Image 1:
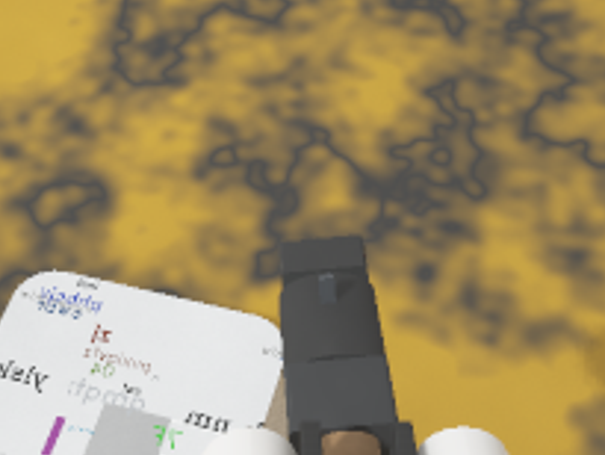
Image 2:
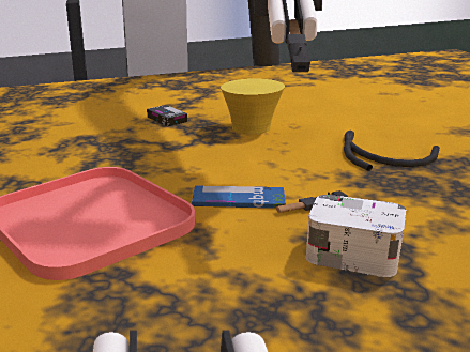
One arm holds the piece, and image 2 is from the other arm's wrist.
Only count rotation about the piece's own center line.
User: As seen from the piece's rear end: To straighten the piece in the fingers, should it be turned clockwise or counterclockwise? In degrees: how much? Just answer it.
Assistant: 6° clockwise

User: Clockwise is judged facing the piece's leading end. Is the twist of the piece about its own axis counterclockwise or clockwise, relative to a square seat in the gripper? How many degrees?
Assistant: 6° clockwise

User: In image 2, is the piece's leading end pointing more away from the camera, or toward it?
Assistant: Toward

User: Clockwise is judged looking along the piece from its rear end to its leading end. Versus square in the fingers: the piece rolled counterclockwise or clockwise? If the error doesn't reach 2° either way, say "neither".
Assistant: Counterclockwise

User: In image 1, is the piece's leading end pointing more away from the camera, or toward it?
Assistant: Away
